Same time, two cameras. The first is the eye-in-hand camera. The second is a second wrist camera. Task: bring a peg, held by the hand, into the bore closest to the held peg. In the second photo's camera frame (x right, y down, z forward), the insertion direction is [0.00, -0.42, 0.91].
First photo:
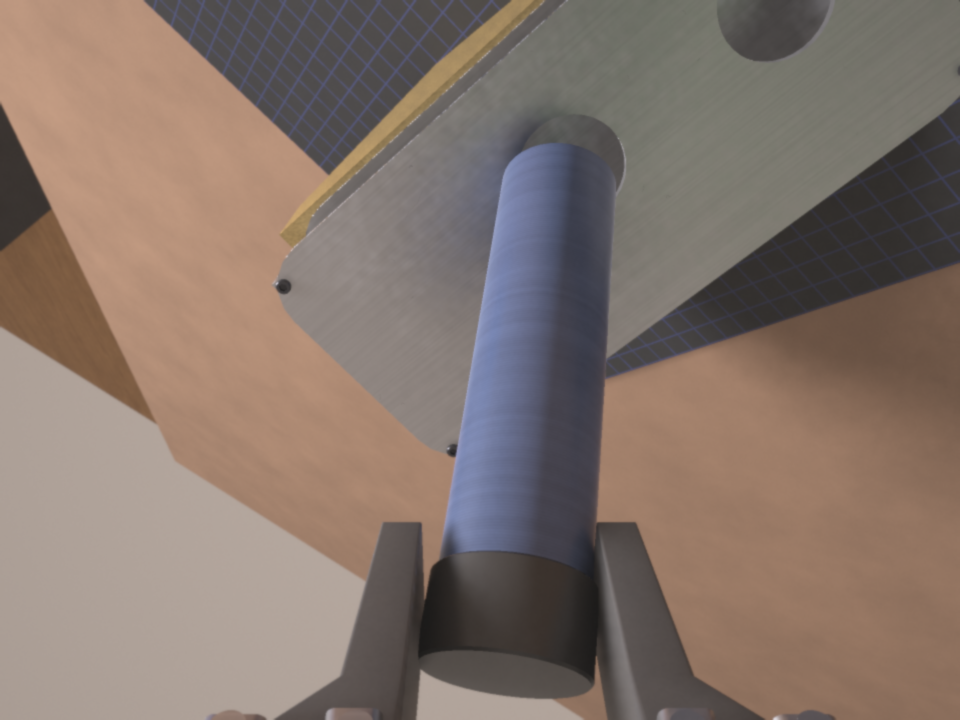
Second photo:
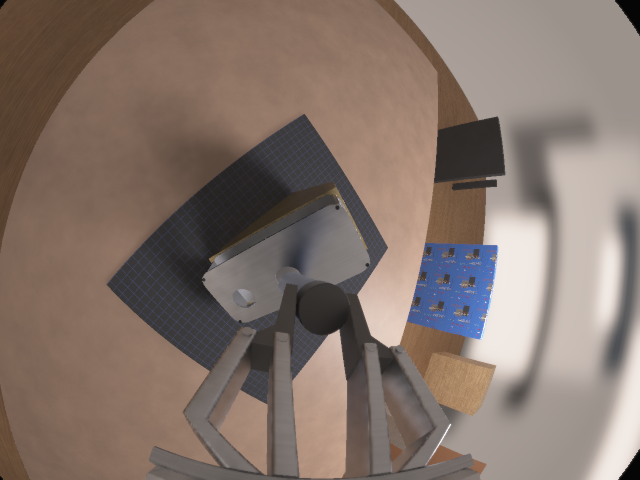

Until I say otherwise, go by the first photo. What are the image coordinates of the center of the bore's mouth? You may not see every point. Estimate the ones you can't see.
(572, 169)

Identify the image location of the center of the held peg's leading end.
(559, 181)

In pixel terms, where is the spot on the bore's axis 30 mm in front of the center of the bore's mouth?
(586, 202)

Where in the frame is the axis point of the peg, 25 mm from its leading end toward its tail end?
(550, 261)

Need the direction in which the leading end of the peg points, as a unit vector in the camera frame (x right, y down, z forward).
[0.13, -0.82, 0.55]

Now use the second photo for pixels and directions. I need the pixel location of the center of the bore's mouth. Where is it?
(288, 277)

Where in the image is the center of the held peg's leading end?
(291, 285)

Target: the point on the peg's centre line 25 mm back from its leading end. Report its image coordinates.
(296, 288)

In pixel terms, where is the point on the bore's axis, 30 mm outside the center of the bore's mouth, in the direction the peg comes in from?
(286, 295)

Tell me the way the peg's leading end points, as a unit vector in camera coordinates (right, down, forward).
[-0.23, 0.06, 0.97]

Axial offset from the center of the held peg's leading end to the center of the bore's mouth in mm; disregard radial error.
11.9 mm

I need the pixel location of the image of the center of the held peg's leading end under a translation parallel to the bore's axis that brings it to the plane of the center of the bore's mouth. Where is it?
(292, 278)

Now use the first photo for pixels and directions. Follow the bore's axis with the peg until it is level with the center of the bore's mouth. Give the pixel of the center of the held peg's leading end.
(555, 169)

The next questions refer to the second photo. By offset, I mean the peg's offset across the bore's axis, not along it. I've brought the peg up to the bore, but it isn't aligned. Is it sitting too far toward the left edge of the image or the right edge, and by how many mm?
The right edge, 4.1 mm

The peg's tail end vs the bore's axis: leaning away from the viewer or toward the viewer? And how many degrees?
29° toward

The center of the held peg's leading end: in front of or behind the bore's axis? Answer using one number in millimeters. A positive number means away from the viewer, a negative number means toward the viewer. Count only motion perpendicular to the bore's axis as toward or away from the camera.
+0.3

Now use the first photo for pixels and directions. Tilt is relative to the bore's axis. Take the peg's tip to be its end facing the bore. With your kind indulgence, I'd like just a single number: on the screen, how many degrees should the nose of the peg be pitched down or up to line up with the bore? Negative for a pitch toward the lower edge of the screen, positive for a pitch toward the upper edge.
-30°

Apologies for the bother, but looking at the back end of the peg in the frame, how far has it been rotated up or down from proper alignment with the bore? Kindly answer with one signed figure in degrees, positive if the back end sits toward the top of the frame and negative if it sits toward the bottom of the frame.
-30°

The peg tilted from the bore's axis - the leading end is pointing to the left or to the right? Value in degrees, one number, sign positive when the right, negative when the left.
+8

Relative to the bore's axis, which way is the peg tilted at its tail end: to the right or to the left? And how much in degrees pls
8° left
